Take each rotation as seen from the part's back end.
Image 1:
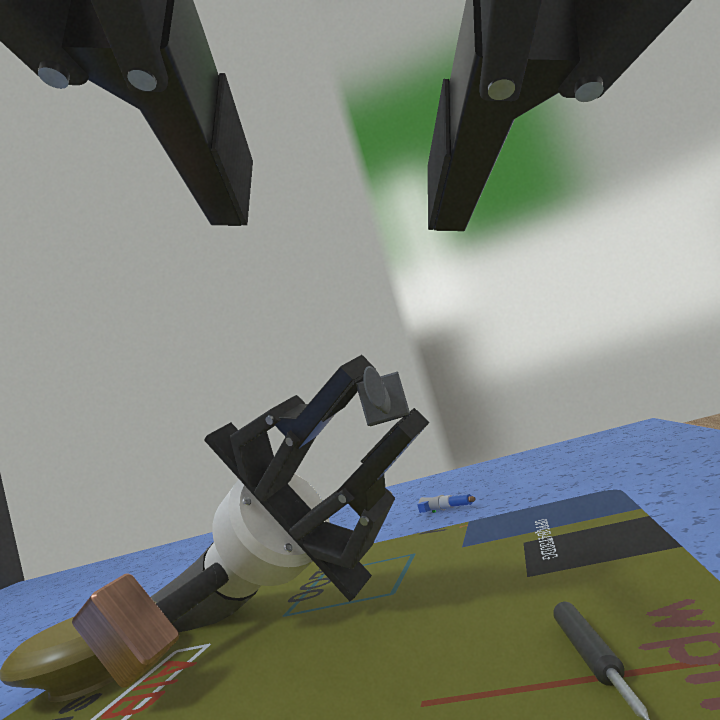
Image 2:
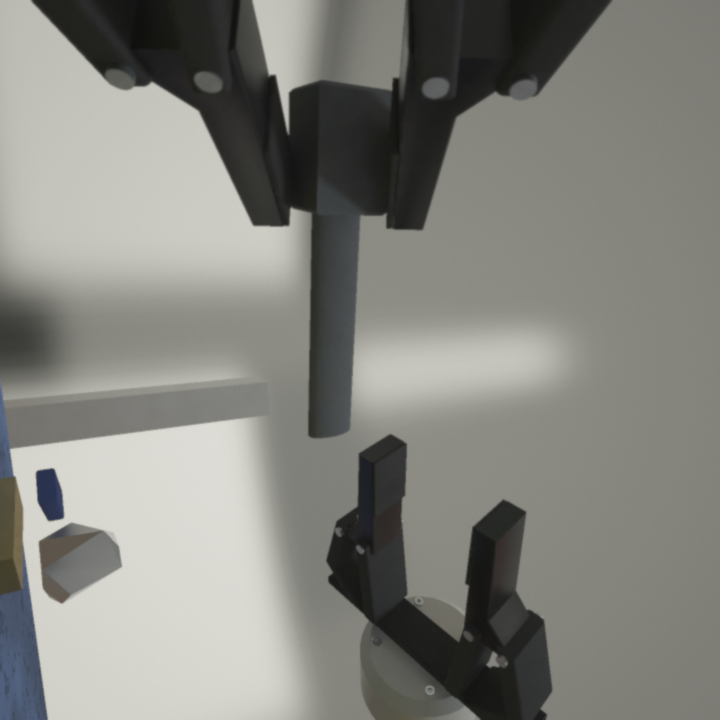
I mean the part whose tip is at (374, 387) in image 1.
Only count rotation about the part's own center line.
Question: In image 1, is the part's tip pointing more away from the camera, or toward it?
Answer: toward
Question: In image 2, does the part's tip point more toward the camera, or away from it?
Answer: away
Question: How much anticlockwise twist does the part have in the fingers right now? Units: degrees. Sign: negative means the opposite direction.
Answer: +29
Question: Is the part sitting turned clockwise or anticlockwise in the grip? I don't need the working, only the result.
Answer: anticlockwise
